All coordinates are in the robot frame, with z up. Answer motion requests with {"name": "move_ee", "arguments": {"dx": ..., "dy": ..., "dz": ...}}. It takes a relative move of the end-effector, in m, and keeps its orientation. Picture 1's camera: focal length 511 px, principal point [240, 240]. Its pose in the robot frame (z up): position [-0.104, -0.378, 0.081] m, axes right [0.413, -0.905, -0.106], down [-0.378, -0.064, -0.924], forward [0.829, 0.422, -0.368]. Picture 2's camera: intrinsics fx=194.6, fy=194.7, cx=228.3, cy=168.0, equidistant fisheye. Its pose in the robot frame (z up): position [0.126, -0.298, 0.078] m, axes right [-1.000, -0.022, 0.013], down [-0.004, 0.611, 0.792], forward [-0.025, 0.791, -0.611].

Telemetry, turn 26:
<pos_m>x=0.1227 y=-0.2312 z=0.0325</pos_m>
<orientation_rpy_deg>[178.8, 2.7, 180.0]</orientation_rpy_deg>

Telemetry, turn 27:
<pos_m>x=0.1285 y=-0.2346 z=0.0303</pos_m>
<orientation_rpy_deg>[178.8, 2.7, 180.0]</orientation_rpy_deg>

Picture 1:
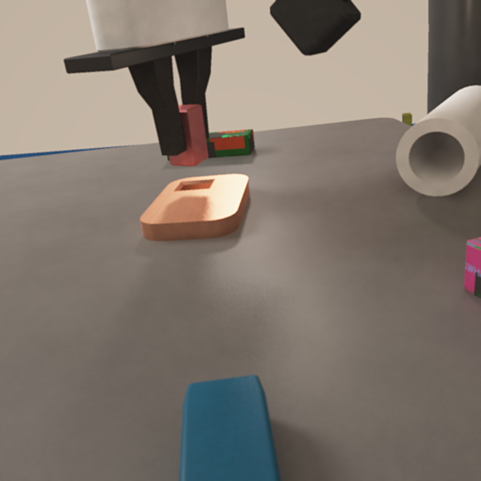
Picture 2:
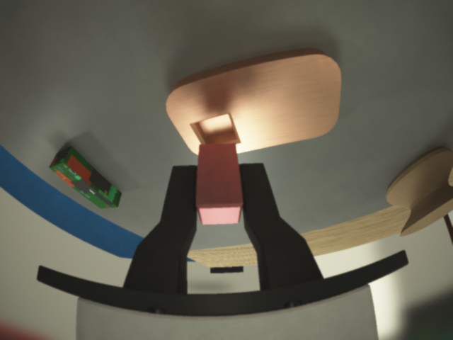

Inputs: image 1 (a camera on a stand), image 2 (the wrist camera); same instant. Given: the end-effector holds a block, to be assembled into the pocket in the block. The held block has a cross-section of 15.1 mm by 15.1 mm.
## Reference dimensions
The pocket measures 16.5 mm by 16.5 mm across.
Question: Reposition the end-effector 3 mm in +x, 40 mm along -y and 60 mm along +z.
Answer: {"name": "move_ee", "arguments": {"dx": 0.0030, "dy": -0.0400, "dz": 0.0600}}
